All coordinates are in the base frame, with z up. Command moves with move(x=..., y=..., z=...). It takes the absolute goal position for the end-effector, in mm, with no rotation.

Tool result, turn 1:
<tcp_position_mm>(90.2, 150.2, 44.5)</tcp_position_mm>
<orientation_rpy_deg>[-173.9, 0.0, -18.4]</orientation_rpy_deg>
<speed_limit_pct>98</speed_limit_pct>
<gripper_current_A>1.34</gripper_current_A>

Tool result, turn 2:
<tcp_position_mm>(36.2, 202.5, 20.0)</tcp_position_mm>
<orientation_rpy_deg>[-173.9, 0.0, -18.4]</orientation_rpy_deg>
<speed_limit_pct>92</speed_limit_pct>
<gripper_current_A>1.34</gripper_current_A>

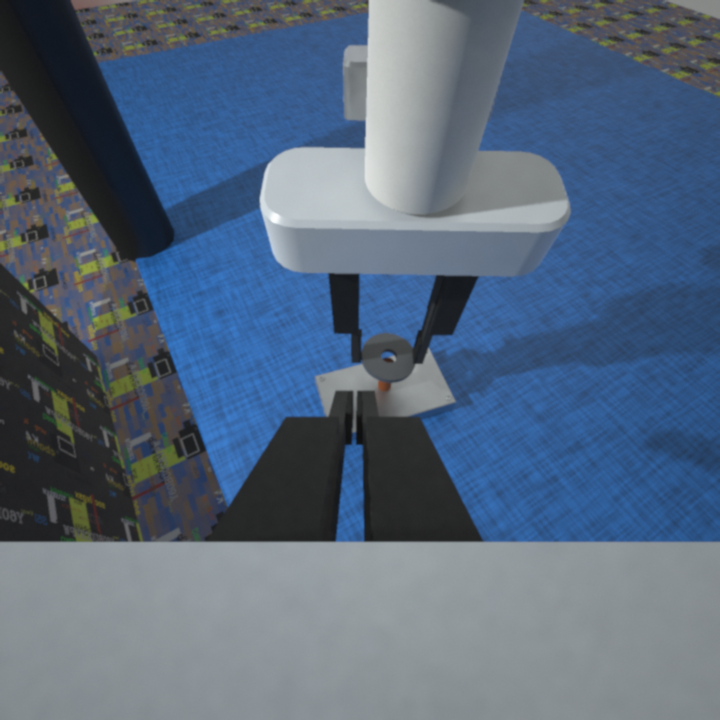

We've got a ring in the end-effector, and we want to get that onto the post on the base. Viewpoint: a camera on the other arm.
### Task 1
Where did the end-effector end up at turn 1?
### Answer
(90.2, 150.2, 44.5)
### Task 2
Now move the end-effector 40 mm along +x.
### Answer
move(x=76.2, y=202.5, z=20.0)
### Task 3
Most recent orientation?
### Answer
[-173.9, 0.0, -18.4]
